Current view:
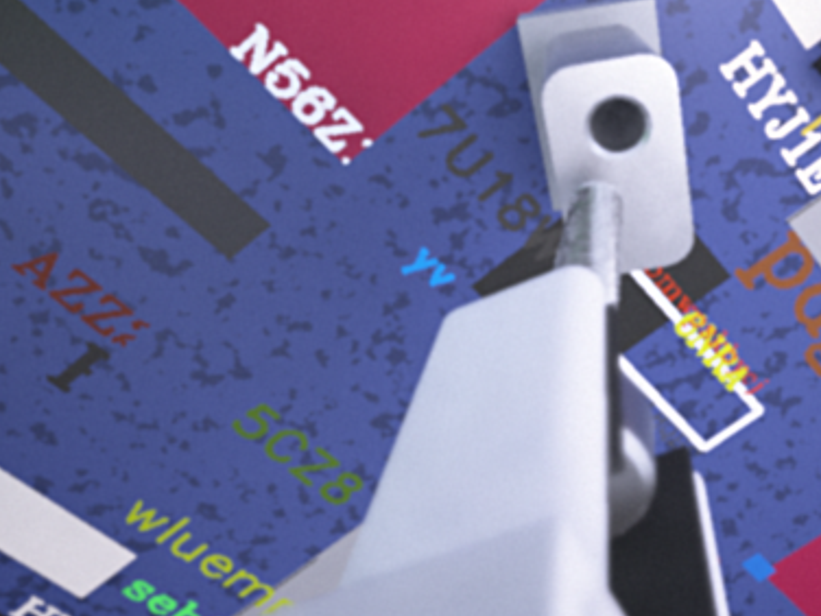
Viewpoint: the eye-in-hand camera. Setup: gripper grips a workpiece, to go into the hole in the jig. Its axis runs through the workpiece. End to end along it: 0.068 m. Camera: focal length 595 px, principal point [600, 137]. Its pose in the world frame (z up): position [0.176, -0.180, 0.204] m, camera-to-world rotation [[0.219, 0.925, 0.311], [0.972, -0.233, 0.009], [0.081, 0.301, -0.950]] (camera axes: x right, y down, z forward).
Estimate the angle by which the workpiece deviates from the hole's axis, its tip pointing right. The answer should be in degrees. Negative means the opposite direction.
9
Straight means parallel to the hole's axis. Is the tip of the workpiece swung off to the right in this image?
Yes.
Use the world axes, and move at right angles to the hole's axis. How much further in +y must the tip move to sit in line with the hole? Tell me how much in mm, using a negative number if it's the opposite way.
8.7
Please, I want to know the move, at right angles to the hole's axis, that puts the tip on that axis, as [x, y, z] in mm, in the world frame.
[-12.7, 8.7, 0.0]
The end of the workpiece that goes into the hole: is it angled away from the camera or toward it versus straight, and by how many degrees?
Toward the camera, 2°
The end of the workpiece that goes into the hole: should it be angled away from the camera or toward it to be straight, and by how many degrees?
Away from the camera, 2°
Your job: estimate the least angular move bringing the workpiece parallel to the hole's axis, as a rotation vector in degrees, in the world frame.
[-9, -2, 0]
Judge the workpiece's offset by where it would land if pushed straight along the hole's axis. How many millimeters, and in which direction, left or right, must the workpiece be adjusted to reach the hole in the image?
9.0 mm, right
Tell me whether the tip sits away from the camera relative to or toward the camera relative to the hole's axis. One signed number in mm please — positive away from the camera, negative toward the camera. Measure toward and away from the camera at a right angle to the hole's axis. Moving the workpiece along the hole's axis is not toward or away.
12.4
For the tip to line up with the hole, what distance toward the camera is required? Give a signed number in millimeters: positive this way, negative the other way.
12.4
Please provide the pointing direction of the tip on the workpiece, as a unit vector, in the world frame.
[-0.04, 0.16, -0.99]
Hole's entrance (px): [618, 127]
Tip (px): [597, 204]
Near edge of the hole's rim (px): [611, 100]
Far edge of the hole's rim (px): [625, 153]
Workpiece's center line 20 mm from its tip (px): [589, 254]
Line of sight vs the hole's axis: 18°
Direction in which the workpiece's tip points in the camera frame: [0.07, -0.37, 0.93]
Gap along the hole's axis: 10.6 mm
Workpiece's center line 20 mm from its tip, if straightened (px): [605, 247]
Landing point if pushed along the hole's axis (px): [593, 186]
